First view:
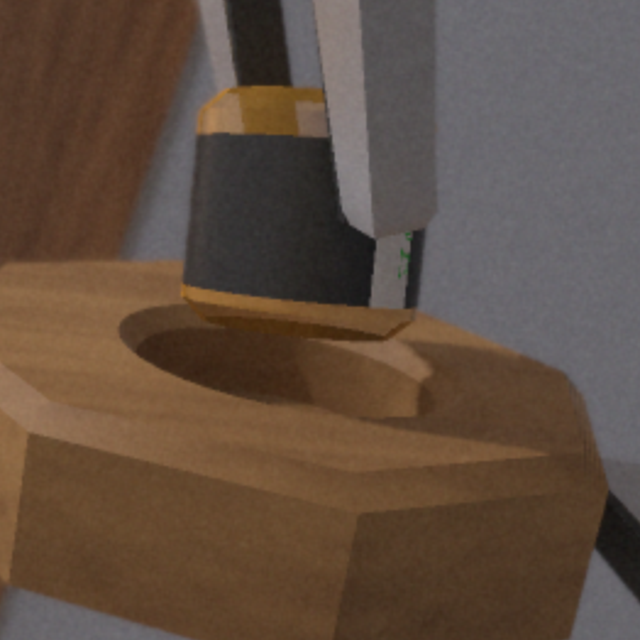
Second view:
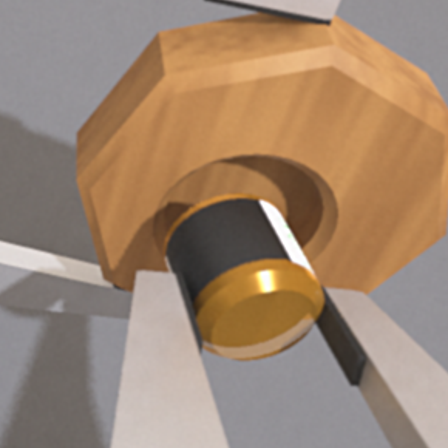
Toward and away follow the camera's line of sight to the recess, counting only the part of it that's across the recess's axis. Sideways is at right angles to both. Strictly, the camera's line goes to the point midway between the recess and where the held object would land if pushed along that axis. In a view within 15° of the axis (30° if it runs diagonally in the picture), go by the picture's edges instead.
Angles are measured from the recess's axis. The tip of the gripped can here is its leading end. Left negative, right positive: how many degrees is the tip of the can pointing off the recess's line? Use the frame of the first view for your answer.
4.3°
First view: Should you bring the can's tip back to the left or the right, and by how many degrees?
The left, 4.3°
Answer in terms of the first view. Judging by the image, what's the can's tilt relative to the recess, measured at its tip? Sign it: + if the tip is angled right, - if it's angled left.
4.3°
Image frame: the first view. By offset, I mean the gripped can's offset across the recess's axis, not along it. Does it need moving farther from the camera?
Yes.
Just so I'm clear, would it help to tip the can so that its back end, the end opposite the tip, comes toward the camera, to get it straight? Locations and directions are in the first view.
Yes
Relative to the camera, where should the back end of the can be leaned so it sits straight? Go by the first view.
Toward the camera
